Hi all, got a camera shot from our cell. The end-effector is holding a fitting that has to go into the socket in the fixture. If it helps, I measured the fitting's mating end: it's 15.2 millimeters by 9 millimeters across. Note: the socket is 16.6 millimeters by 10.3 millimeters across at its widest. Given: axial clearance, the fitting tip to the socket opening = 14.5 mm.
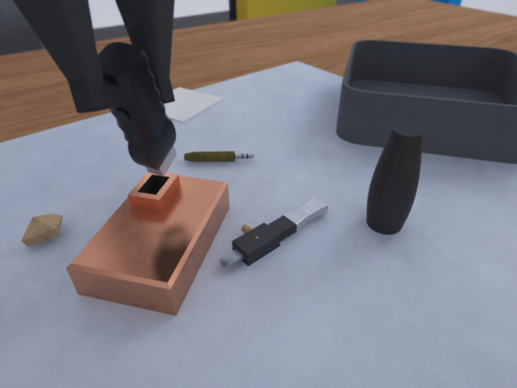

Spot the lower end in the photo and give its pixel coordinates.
[163, 163]

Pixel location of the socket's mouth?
[154, 184]

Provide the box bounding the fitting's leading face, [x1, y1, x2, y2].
[149, 151, 176, 176]

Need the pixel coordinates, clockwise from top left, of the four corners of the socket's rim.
[152, 174], [169, 177], [155, 194], [138, 191]

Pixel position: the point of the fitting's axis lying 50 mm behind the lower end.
[130, 89]

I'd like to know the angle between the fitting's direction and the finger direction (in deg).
45°

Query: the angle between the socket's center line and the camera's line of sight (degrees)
56°

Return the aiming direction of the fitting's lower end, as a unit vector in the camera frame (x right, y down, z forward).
[0.05, 0.54, 0.84]

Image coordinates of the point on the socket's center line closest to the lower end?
[149, 161]

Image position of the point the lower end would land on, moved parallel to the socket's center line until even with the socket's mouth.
[167, 186]

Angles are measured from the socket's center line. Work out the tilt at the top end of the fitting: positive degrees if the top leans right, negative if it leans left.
-9°

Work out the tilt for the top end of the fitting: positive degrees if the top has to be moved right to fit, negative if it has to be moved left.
+9°

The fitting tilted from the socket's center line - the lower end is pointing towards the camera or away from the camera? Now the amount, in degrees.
Away, 19°

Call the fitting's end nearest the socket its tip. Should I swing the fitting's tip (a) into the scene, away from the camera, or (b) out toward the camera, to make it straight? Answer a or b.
b

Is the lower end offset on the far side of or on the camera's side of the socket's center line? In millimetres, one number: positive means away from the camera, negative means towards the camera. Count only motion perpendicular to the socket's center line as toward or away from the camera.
-4

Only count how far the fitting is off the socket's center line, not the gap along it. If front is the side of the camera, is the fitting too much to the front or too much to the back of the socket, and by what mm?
Too much to the front, 4 mm.

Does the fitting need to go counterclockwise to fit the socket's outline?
Yes

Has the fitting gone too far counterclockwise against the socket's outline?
No

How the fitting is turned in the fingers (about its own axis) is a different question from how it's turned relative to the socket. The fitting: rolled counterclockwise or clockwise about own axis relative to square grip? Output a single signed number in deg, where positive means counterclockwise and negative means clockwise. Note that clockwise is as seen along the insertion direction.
4
